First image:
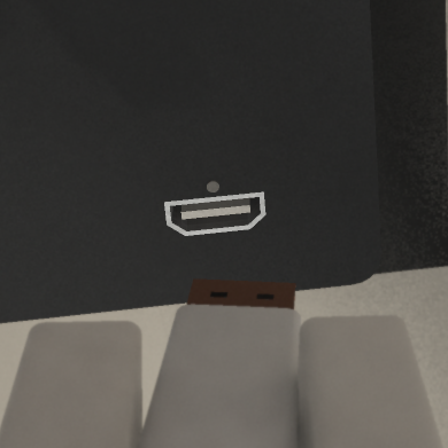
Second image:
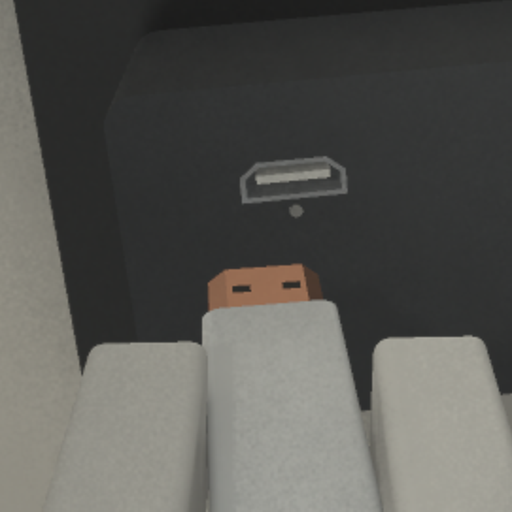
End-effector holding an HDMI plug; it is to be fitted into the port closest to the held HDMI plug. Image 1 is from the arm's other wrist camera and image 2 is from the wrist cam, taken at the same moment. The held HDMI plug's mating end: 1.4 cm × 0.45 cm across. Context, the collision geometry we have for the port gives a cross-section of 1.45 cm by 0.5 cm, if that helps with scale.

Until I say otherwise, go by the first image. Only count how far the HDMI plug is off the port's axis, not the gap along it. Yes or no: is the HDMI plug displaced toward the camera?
Yes
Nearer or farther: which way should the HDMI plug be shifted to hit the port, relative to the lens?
Farther
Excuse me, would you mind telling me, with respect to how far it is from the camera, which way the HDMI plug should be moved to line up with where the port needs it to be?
Farther from the camera
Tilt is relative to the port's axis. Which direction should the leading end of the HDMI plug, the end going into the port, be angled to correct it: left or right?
left
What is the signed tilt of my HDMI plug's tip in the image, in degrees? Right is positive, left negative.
6°
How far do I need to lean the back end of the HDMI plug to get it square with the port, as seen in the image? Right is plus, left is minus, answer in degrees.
6°
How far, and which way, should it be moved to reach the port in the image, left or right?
4 mm left
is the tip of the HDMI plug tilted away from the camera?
yes
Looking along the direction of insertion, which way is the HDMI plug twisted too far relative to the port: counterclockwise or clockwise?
clockwise
